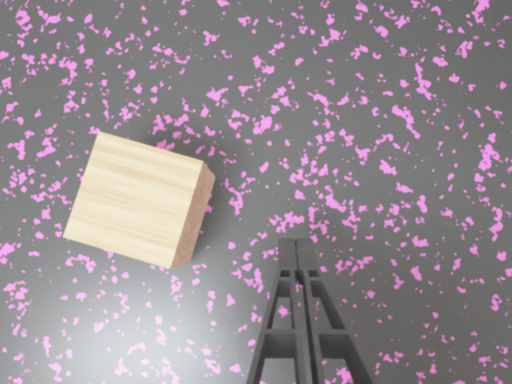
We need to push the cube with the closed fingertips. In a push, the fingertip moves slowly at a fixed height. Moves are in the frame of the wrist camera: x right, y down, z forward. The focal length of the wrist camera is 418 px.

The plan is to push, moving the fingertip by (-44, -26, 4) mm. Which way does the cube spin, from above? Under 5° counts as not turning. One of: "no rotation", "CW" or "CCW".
CCW

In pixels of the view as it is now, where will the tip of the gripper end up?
(183, 180)

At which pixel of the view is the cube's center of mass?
(148, 203)

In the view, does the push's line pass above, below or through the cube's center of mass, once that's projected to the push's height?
Above it
